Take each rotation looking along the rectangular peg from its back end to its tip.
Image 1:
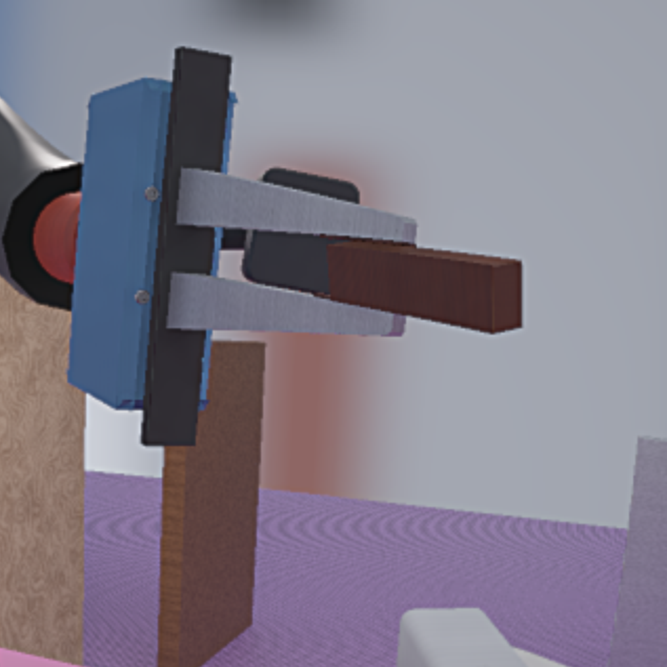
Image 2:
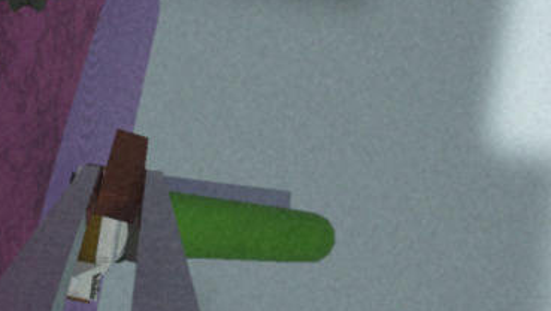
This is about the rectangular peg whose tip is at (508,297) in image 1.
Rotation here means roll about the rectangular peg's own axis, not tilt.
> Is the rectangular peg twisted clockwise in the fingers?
yes

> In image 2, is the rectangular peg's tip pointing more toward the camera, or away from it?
away

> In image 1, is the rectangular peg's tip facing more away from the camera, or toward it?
toward
